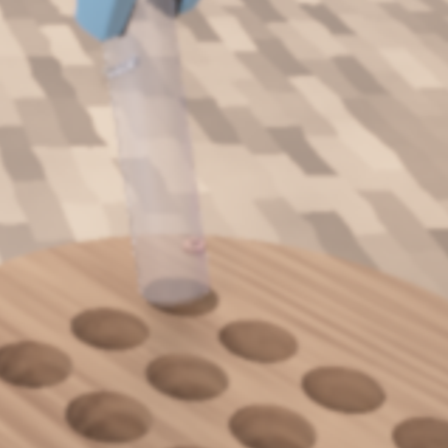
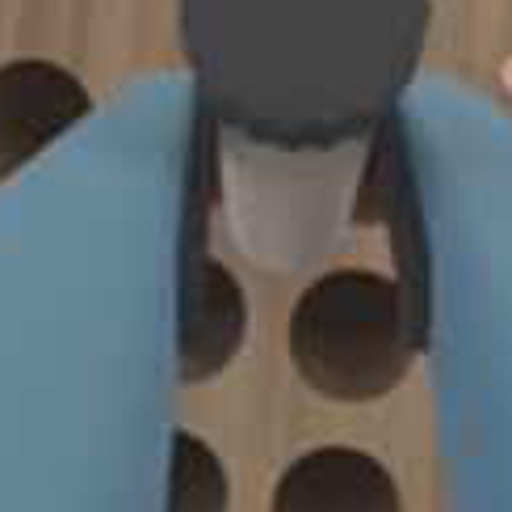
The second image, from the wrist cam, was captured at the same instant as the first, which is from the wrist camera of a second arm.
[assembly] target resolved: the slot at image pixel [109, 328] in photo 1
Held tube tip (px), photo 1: (176, 293)
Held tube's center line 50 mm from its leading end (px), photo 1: (139, 33)
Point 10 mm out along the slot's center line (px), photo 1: (114, 283)
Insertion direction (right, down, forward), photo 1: [-0.07, 0.86, 0.50]
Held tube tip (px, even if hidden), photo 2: (286, 214)
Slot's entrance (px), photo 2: (199, 142)
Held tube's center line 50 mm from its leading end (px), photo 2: (294, 121)
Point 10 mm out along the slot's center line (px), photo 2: (196, 152)
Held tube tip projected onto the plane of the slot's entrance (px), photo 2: (285, 204)
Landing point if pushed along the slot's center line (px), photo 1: (171, 324)
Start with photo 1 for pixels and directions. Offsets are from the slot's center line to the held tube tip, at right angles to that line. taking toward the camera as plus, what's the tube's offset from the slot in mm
-4.2 mm
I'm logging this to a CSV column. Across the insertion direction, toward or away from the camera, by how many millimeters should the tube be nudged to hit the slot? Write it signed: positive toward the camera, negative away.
4.2
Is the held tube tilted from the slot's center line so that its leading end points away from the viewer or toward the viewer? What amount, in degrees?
Toward, 10°
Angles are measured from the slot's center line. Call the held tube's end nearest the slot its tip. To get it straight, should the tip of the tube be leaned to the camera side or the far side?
Lean it 10° to the far side.
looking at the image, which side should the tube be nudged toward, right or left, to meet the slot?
left
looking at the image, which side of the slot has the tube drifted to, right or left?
right
